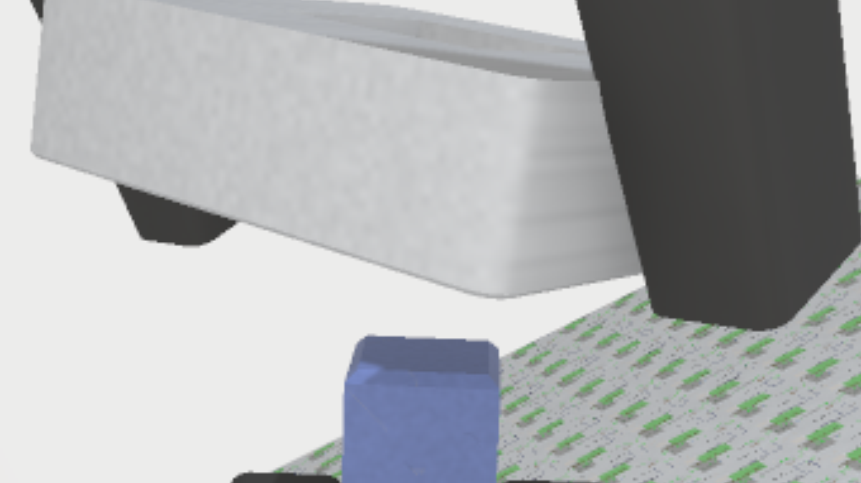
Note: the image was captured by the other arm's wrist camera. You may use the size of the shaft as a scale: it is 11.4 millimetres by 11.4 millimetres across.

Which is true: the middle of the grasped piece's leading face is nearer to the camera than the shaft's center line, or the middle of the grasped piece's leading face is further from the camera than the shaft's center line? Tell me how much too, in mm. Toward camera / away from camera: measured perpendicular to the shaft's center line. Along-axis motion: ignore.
Nearer, 8 mm
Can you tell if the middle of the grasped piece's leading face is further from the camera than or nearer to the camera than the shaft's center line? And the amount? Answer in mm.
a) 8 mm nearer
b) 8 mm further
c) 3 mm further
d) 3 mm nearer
a
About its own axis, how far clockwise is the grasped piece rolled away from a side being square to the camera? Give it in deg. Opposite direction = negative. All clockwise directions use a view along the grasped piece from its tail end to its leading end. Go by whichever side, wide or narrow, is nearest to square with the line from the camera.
35.2
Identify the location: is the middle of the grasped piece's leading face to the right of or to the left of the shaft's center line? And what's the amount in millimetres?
Left, 1 mm
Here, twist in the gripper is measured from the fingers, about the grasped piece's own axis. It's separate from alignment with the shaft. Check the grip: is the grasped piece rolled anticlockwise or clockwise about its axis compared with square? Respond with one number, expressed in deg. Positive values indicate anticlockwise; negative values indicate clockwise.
6.4
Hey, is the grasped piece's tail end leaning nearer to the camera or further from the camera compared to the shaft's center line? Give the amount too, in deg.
0.0°
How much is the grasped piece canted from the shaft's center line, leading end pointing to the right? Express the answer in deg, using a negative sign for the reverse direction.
-6.9
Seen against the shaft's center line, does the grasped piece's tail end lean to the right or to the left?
Right
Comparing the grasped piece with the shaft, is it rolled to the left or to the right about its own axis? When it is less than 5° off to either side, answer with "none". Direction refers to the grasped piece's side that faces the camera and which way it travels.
Left
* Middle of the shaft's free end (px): (425, 354)
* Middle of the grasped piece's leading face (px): (418, 202)
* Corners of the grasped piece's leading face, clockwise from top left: (17, 152), (374, 141), (793, 247), (494, 303)
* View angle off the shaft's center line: 74.4°
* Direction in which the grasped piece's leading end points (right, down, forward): [-0.14, 0.96, 0.24]
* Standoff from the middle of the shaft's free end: 13 mm
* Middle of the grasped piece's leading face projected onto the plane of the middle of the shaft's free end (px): (413, 385)
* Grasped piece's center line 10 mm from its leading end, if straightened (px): (423, 55)
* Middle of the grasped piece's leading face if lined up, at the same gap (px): (431, 183)
